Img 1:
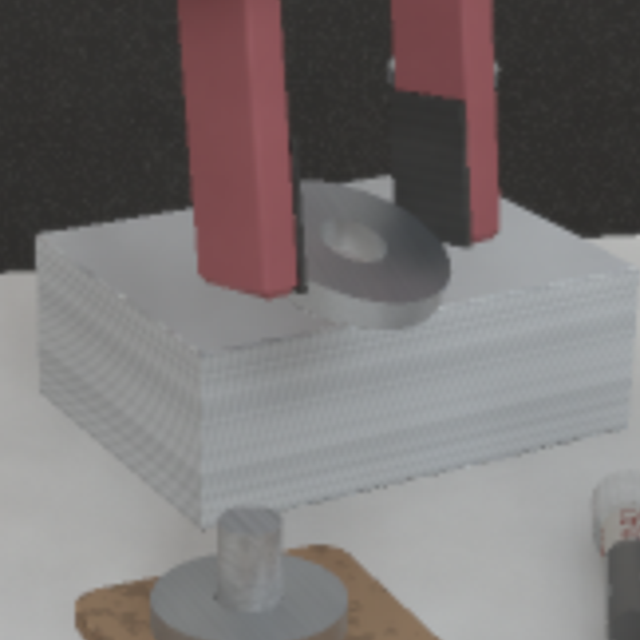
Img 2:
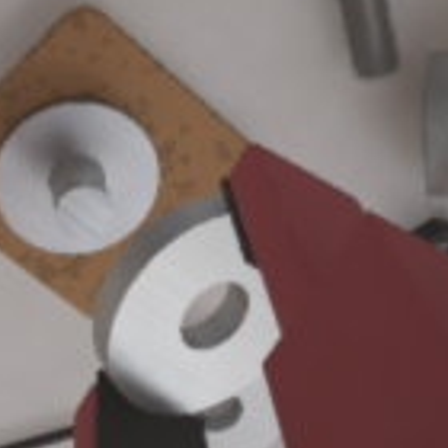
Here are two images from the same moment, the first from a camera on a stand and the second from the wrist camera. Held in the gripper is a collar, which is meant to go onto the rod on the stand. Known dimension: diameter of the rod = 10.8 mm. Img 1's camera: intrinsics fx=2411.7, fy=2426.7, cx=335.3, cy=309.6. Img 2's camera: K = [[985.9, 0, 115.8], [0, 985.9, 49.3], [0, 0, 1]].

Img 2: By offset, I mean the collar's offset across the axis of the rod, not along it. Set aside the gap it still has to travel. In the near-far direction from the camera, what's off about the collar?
It's too near the camera.
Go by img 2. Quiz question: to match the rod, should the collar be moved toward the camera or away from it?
Away from it
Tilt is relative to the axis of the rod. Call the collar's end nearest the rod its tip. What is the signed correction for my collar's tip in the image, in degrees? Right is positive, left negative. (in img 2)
17°
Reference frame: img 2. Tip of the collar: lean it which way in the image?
Right
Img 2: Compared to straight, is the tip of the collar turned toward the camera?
Yes
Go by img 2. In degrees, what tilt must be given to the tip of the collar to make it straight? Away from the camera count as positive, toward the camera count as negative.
+10°
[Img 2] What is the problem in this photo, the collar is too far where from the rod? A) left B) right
B
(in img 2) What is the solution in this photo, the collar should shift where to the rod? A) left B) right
A
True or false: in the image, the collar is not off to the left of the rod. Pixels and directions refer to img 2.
True
